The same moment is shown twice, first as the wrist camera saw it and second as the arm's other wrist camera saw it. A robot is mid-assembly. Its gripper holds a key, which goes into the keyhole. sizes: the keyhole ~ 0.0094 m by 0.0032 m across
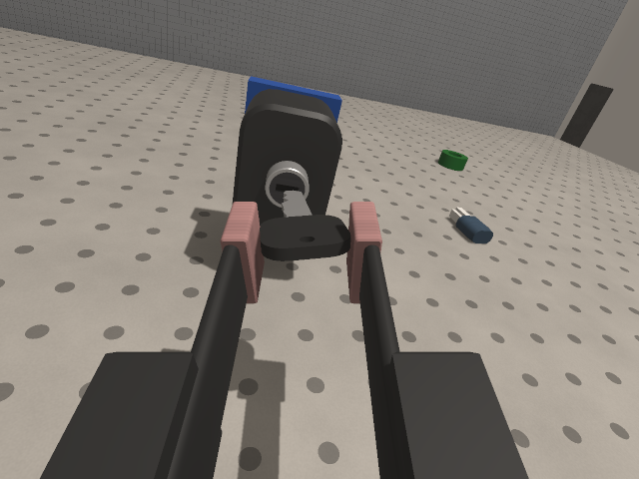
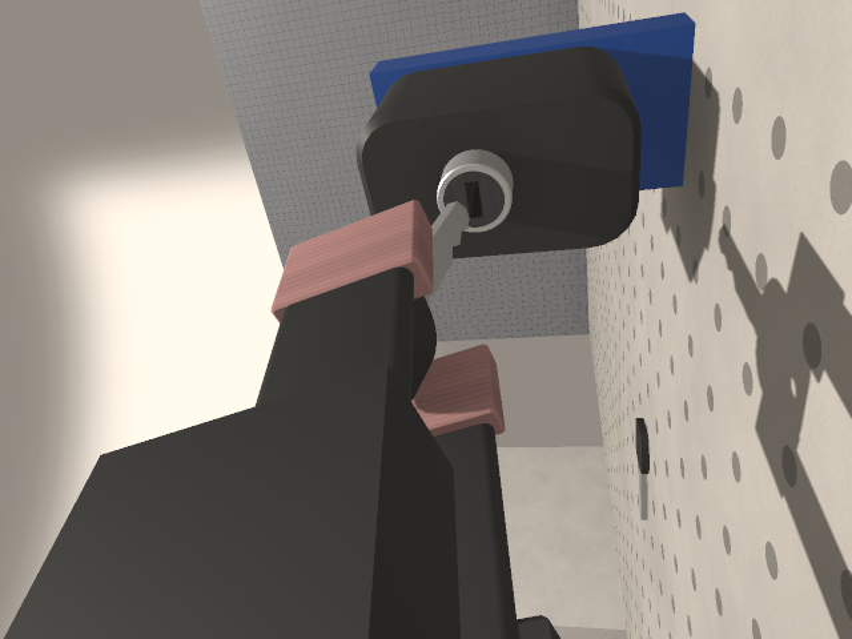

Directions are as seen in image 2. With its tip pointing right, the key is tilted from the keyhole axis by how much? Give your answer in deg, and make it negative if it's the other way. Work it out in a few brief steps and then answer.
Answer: Tip at (462, 214)
20 mm back along its center line: (435, 256)
If it were straight, that would be at (453, 261)
The difference has a component of 18.5 px left
At about 4.98 px/mm, that's 18.5 / 4.98 = 3.7 mm
Its tail end leans asin(3.7 / 20) = 11° that way, so its tip points right
So: 11
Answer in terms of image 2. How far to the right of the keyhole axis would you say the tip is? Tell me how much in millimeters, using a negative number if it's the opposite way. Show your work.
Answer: Tip at (462, 214), keyhole at (473, 200)
Gap along the axis ≈ 7.9 mm
Pushed straight in, it lands at (466, 198)
Its miss has a component of 8.0 px left
Scale that way ≈ 4.22 px/mm
Offset = 8.0 / 4.22 = 1.9 mm
So: -1.9
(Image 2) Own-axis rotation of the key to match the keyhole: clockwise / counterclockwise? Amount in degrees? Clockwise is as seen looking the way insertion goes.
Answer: clockwise, 12°
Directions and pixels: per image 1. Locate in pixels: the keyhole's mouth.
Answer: (287, 189)
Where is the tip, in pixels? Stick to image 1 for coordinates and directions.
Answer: (289, 193)
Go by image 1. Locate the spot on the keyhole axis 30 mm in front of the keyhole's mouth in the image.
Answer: (287, 225)
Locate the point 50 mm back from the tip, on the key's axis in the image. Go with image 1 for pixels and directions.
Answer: (306, 242)
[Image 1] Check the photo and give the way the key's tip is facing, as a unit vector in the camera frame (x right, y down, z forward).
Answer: [-0.16, -0.37, 0.91]
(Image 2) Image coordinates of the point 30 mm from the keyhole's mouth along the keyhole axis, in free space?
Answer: (461, 268)
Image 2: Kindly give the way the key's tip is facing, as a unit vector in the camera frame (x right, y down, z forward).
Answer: [0.33, -0.56, 0.76]
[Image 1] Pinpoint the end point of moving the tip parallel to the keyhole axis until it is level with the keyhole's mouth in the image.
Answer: (289, 185)
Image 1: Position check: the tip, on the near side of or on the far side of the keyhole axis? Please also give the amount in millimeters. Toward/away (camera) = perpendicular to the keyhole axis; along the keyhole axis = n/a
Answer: near side, 1.7 mm
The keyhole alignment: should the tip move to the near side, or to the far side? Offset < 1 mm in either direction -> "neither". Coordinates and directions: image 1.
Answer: far side
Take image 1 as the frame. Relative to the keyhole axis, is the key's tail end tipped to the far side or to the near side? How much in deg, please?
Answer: near side, 10°
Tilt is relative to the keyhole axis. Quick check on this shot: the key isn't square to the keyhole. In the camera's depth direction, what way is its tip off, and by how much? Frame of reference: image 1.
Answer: Away from the camera, 10°
